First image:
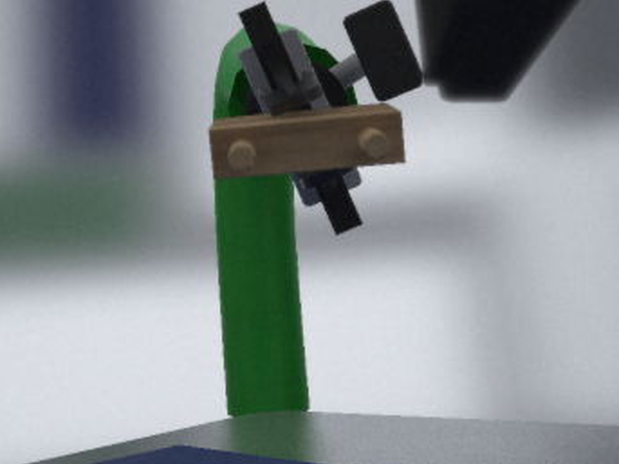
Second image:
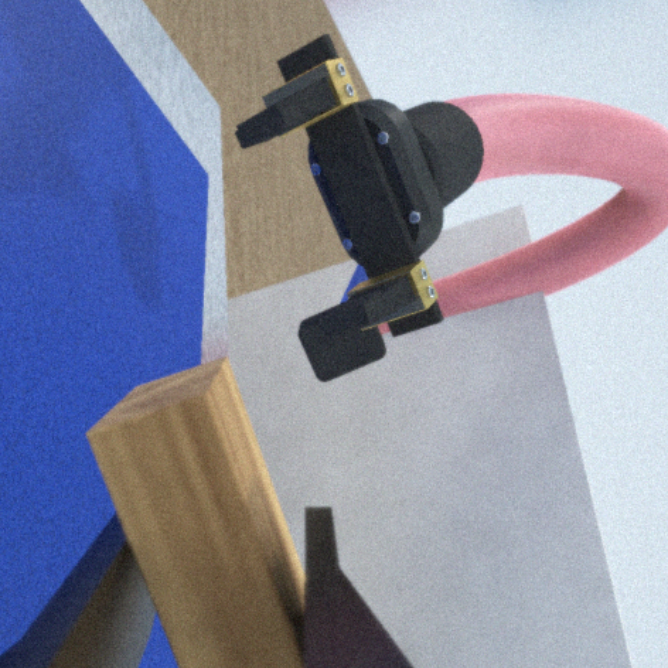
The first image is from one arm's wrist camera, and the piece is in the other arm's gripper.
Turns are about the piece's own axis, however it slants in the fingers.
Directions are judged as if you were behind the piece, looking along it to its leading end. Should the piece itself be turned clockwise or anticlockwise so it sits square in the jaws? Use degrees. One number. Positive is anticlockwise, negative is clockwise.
-18
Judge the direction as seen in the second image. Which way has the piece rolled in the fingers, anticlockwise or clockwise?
Anticlockwise
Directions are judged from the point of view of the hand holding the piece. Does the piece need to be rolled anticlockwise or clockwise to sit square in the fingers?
Clockwise
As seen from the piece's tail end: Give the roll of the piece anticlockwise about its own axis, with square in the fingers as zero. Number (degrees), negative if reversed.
18
